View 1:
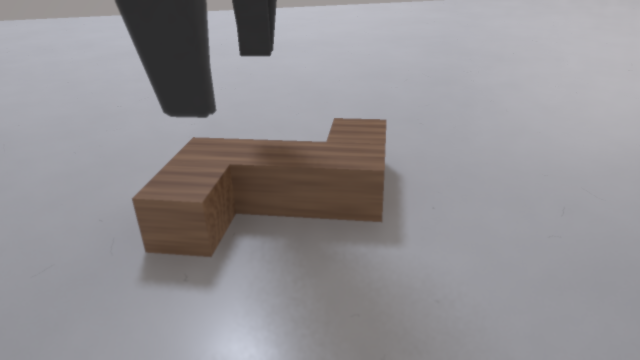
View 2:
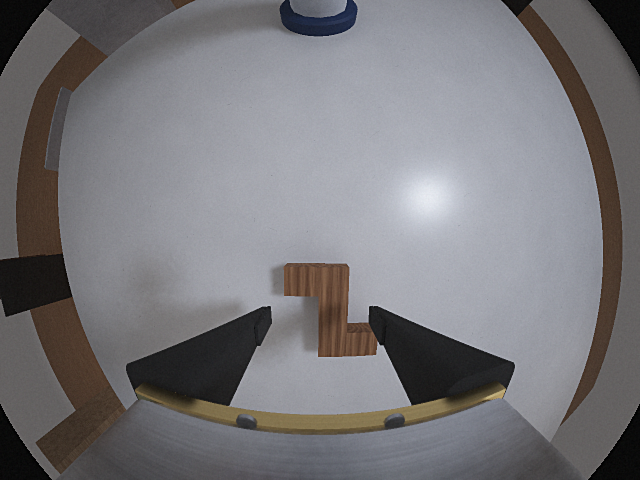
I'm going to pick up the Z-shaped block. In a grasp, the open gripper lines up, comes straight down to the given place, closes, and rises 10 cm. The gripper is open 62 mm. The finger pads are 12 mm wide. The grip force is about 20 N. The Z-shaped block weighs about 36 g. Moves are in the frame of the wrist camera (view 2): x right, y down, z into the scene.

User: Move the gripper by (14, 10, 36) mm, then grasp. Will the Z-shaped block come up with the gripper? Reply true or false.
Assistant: true

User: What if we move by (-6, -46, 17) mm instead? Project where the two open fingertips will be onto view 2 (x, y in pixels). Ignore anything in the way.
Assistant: (266, 242) and (356, 242)

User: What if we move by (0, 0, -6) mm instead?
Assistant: (269, 317) and (370, 317)

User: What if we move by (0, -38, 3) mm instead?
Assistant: (270, 255) and (369, 255)

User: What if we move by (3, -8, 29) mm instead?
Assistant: (283, 292) and (365, 291)

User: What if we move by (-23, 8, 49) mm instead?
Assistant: (257, 303) and (329, 305)
